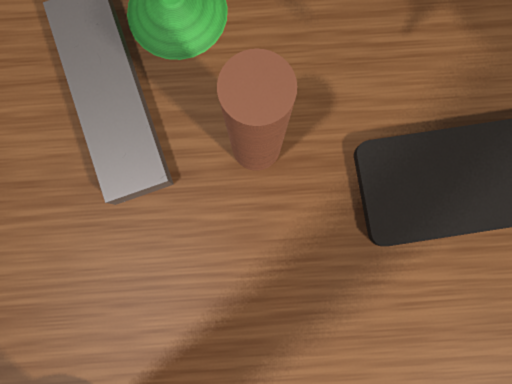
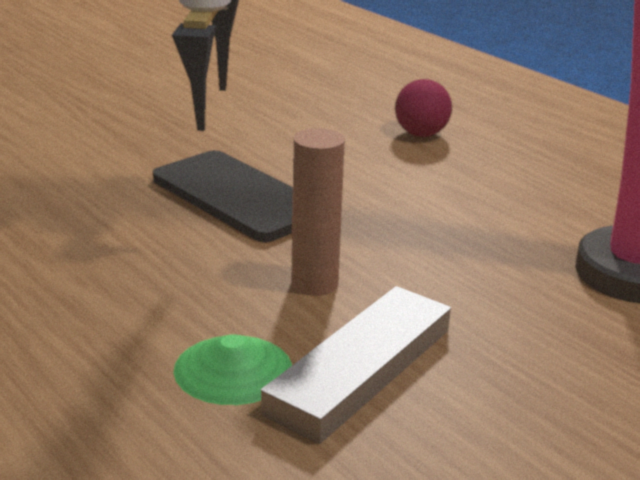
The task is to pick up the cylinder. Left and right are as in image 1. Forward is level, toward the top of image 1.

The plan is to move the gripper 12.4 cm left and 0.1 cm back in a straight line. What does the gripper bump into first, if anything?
The cylinder
